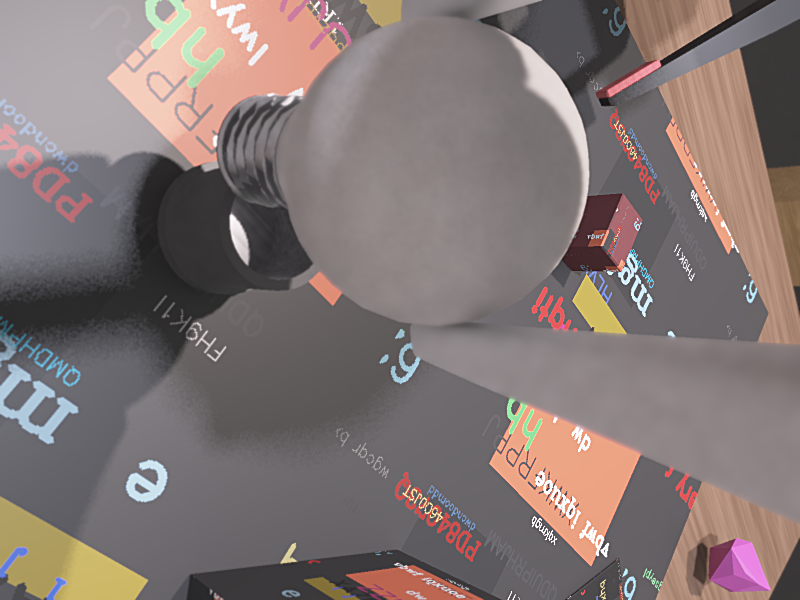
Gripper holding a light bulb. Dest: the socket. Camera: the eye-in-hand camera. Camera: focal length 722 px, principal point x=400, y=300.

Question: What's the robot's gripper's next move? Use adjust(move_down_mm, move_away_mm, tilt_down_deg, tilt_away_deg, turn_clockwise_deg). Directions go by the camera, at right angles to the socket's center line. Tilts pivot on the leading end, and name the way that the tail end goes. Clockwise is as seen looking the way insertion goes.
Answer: adjust(18.5, 3.8, -11, -1, 0)
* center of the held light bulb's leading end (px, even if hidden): x=262, y=149
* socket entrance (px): x=280, y=224
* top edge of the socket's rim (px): x=271, y=169
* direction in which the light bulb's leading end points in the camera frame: [-0.67, -0.23, 0.70]
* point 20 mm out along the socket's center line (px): x=326, y=221
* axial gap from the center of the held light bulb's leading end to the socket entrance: 4 mm
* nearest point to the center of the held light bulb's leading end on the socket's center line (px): x=288, y=224
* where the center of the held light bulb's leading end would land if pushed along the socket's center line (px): x=254, y=151
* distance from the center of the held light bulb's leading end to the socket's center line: 19 mm
